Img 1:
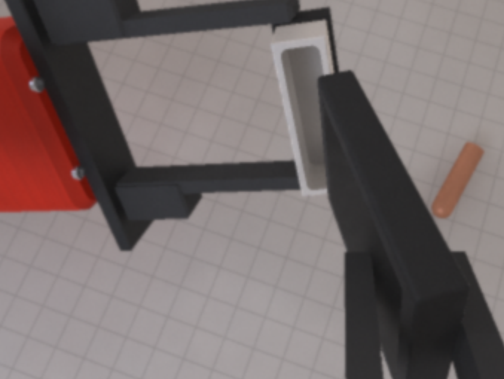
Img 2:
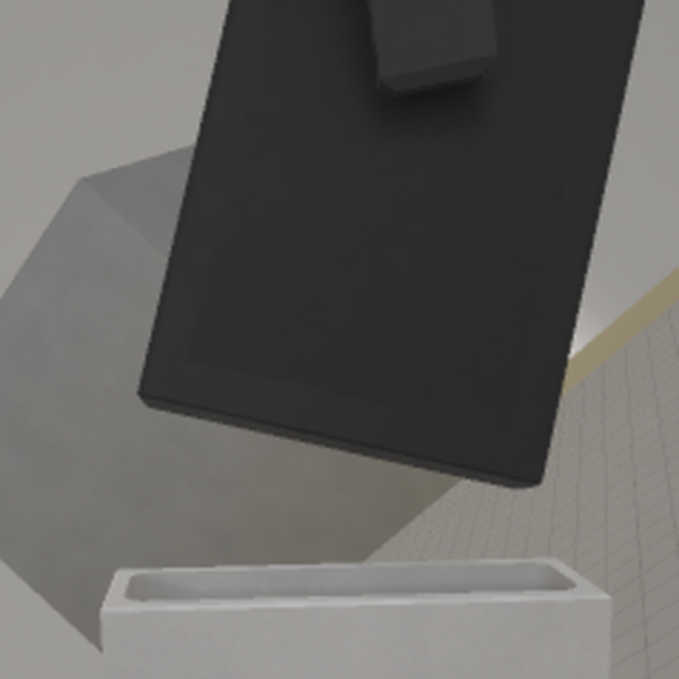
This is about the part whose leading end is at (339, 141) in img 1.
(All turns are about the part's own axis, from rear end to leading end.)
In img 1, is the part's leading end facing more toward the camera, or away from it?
away
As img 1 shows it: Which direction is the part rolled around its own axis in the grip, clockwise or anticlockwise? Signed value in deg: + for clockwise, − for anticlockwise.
-2
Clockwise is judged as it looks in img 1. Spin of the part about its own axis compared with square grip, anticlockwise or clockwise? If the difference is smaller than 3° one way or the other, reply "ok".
ok
